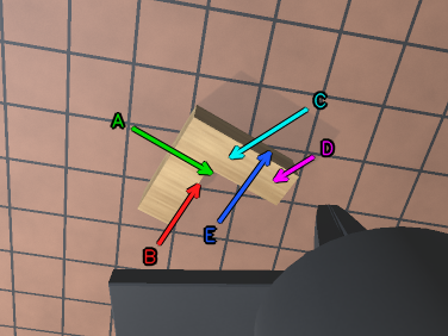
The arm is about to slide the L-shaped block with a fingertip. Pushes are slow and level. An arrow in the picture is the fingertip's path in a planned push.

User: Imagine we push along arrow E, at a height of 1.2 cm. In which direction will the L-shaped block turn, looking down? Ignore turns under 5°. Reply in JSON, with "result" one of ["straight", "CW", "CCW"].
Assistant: {"result": "CCW"}
